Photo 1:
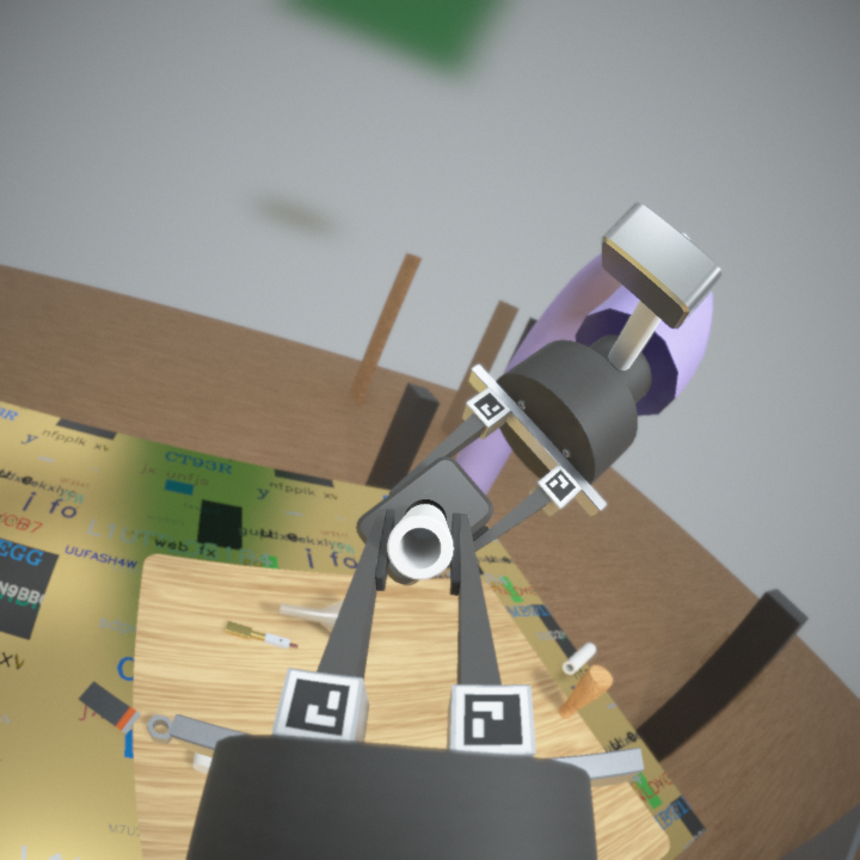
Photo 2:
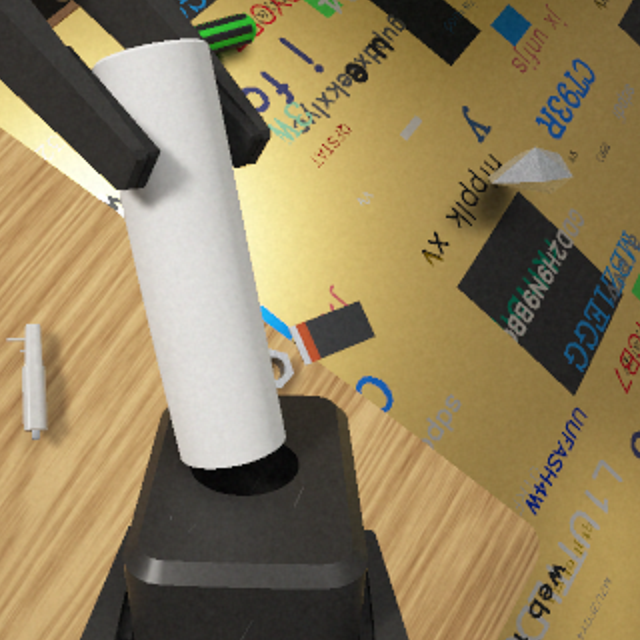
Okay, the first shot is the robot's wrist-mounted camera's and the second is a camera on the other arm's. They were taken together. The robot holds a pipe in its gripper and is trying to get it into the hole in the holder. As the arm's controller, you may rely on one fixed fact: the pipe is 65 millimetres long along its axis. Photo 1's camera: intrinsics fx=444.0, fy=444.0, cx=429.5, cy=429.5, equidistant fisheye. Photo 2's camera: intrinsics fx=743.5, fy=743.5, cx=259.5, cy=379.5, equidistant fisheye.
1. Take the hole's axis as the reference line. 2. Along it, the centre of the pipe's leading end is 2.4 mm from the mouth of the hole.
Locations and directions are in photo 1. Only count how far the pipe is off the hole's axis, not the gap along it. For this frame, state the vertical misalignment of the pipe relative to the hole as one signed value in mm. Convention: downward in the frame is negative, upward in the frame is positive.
-3 mm
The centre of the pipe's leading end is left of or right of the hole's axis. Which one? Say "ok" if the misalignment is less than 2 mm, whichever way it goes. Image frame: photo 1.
ok
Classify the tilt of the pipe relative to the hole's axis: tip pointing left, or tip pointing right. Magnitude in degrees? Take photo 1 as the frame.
right, 0.2°
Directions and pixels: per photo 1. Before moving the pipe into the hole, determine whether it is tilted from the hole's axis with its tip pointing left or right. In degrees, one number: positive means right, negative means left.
0.2
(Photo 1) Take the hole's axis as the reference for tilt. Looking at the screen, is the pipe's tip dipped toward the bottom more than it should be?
No
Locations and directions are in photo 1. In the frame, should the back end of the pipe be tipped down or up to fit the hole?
up
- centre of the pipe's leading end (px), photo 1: [424, 525]
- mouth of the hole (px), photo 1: [425, 519]
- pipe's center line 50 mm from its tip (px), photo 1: [421, 541]
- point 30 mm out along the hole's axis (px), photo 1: [424, 505]
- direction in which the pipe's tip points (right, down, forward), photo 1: [0.01, 0.12, 0.99]
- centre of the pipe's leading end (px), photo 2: [232, 444]
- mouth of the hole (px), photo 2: [244, 463]
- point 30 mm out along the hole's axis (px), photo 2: [243, 295]
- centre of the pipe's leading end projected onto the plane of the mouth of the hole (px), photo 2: [233, 457]
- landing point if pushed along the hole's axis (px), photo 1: [424, 526]
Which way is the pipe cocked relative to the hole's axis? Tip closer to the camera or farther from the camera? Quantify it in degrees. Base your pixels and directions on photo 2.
closer, 10.1°
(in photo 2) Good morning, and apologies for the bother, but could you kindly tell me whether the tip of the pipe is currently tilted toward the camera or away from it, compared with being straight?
Toward
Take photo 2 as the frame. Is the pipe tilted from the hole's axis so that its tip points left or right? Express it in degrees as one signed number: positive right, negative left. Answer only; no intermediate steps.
10.8
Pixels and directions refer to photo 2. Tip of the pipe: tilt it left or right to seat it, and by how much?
Left by 10.8°
